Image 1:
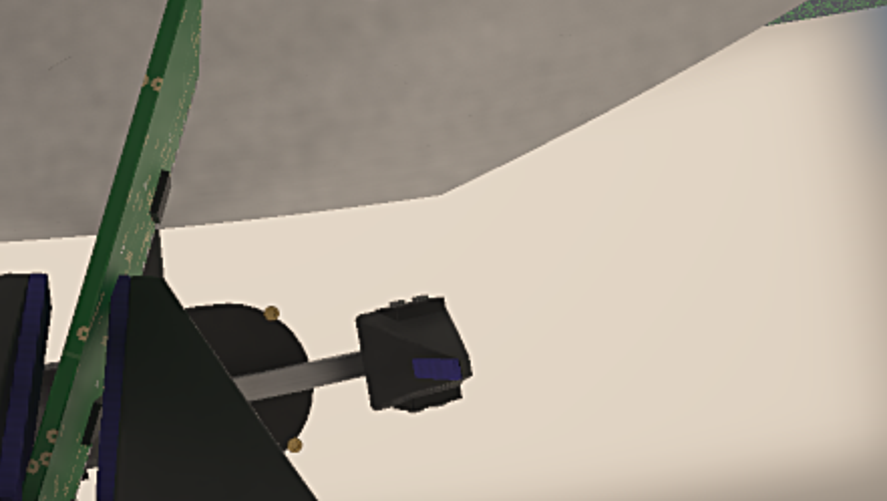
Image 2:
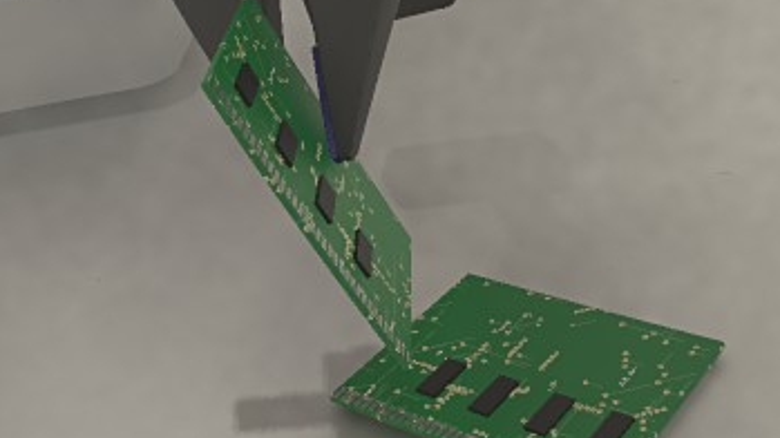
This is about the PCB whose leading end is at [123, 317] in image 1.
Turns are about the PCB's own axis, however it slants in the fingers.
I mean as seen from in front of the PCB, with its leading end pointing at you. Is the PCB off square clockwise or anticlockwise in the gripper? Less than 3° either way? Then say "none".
Anticlockwise

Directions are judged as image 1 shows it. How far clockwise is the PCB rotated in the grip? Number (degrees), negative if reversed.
16

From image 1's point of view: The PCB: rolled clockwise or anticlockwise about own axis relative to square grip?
Clockwise
